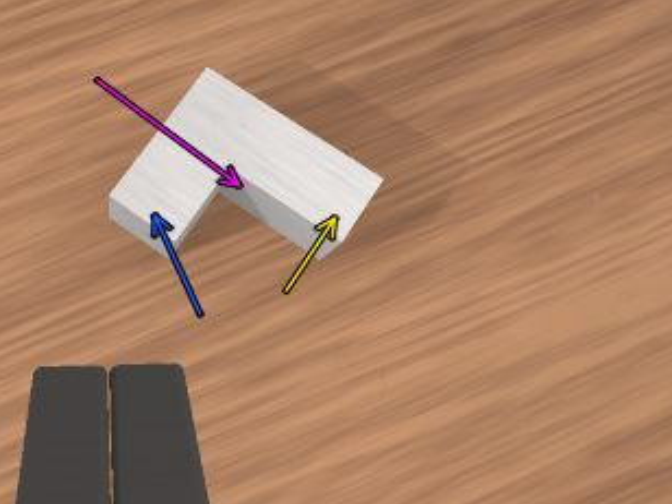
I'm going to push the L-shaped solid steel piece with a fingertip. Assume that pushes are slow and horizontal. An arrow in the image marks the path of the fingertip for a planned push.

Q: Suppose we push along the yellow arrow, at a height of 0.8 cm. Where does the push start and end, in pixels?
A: From (285, 291) to (334, 218)

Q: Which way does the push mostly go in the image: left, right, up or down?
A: up

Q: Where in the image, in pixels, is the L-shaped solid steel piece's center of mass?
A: (234, 173)

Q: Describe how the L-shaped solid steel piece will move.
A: It slides, and turns counterclockwise by about 20° (seen from above).
